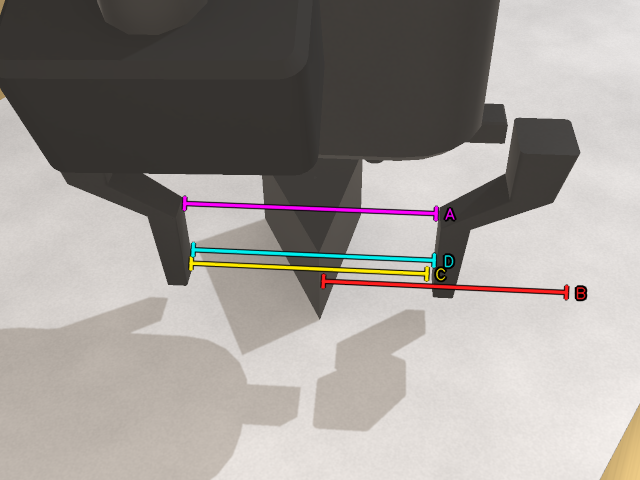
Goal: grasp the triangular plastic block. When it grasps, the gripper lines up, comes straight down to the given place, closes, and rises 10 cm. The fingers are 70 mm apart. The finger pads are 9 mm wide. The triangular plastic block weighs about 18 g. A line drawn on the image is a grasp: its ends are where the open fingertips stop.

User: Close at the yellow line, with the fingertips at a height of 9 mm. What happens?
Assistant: It's held firmly, and lifts cleanly.
